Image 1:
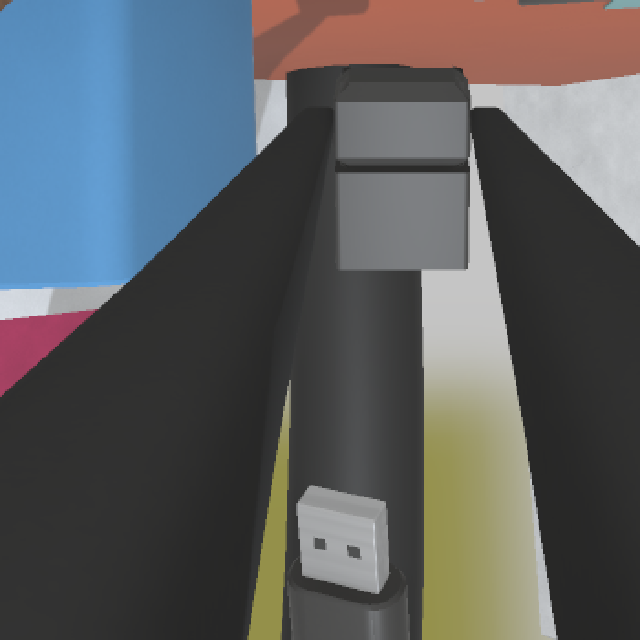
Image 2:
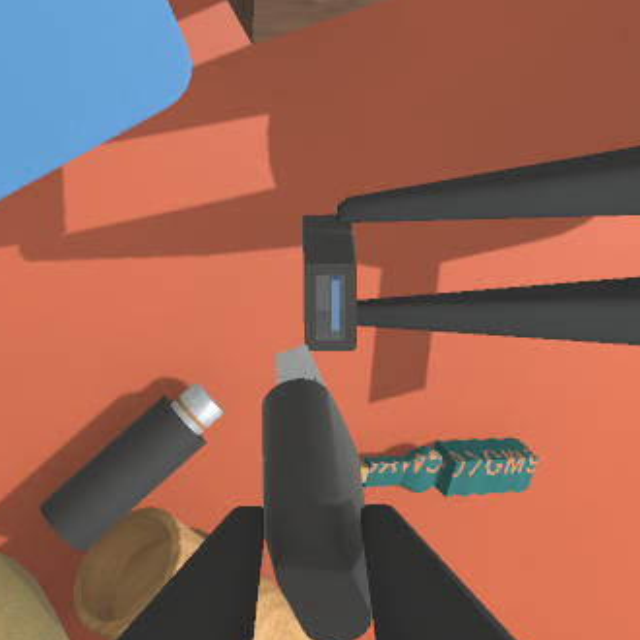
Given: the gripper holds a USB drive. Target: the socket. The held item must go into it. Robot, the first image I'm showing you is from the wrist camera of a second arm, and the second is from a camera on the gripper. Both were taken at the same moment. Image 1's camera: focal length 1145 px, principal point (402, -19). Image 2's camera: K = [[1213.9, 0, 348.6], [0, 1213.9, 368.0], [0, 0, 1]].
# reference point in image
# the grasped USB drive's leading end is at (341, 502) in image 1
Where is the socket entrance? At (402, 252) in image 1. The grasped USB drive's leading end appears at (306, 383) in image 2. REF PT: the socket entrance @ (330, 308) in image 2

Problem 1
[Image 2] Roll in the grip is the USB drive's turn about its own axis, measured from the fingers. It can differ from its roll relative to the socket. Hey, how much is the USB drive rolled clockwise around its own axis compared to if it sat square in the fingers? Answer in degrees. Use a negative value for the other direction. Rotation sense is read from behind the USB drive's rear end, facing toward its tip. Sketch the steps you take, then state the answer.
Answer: Across its tip, its midline runs from (291, 388) to (322, 377)
Square in the fingers, that would run from (290, 383) to (323, 382)
So it's rolled about 21° counterclockwise
So: -21
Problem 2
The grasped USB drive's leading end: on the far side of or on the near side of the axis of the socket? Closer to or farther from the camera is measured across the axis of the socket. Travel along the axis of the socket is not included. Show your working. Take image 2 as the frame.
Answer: Image 2: tip at (306, 383), socket at (330, 308)
Image 1: tip at (341, 502), socket at (402, 252)
Let g be the gap along the axis, d the offset away from image 2's camera, and s the offset to the right in image 2
s ≈ -4.0 mm
In image 2 it looks 10.0 mm out along the axis: 0.44 g + 0.9 d + 0.02 s = 10.0
In image 1 it looks 34.2 mm out along the axis: 0.88 g + 0.01 d + 0.47 s = 34.2
Solving: g = 41.1 mm, d = -8.9 mm
So: near side
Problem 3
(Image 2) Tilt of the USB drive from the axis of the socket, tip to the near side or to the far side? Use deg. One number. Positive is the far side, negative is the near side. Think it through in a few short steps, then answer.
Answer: If it were straight, the USB drive would be seen about 29° from end-on
It's seen about 32° from end-on
Its rear end leans 32 - 29 = 3° to the far side, so its tip points to the near side
So: -3
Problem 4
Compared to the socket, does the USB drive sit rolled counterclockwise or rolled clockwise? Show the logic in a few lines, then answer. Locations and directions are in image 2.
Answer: Across its tip, its midline runs from (291, 388) to (322, 377)
Matched to the socket, that would run from (290, 383) to (323, 382)
So it's rolled about 21° counterclockwise
So: counterclockwise
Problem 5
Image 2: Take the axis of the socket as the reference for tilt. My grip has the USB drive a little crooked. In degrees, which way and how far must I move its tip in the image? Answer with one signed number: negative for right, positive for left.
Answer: -2°
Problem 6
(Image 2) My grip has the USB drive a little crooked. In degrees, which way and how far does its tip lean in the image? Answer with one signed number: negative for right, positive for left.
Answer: 2°
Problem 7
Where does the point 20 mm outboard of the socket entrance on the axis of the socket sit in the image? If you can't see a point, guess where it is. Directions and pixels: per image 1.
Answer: (402, 389)
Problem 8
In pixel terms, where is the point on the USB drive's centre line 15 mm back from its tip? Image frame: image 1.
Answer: (347, 593)
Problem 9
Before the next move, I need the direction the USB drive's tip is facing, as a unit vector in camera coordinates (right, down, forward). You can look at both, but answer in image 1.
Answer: [-0.05, -0.97, -0.22]
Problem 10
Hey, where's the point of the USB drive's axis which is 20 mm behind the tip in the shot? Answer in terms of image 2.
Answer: (313, 469)
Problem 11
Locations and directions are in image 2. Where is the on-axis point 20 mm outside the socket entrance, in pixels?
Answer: (333, 364)
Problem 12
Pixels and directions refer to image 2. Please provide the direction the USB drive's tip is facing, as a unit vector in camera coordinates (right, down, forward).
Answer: [-0.07, -0.52, 0.85]
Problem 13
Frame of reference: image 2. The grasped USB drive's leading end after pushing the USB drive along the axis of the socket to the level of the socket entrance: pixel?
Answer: (304, 262)
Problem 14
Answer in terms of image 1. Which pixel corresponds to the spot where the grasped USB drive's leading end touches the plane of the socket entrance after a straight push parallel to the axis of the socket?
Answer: (336, 236)
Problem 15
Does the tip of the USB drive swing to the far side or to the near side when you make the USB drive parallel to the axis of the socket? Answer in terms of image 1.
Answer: near side
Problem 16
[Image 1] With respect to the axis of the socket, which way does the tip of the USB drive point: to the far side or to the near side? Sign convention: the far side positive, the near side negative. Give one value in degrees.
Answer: 2
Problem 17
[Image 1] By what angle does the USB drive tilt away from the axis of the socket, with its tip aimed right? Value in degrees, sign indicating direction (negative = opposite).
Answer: -3
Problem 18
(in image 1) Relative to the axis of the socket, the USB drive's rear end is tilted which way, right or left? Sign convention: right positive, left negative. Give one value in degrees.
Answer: 3
